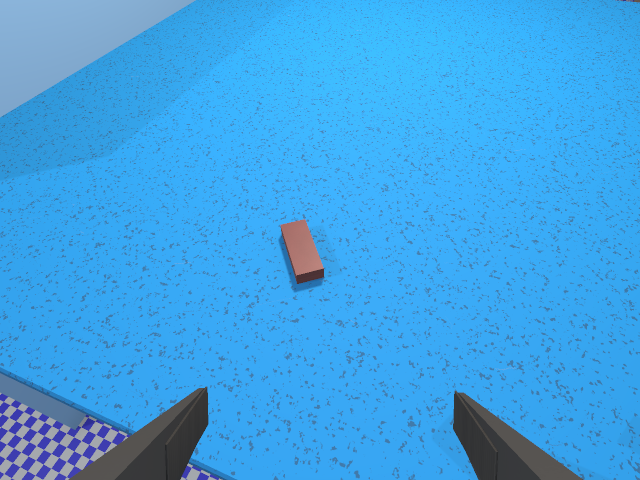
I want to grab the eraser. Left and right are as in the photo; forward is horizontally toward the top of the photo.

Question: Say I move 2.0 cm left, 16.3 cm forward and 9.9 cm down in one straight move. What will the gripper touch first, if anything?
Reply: The table
